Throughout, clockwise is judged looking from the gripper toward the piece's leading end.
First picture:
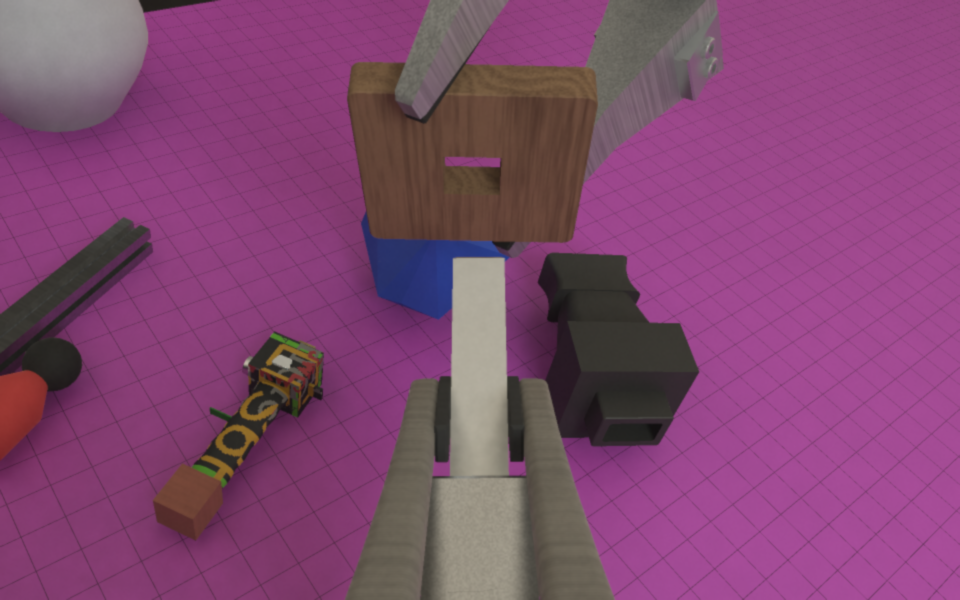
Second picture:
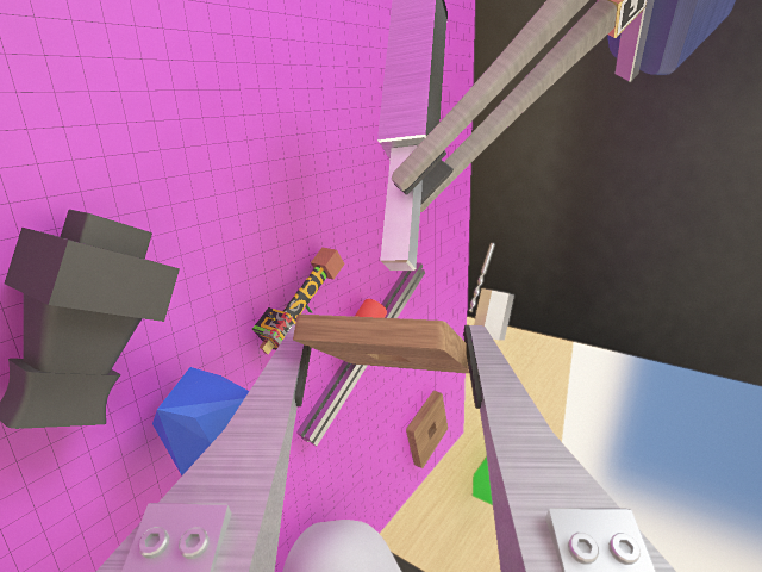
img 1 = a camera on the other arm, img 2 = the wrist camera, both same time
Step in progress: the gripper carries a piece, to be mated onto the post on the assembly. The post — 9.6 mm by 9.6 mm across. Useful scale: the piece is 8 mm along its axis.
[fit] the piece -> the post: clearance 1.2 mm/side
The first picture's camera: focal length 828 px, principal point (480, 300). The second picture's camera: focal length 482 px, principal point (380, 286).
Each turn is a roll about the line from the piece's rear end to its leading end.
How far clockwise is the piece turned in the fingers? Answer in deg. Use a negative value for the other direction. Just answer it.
-19

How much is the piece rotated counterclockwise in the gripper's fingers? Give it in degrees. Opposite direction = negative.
19
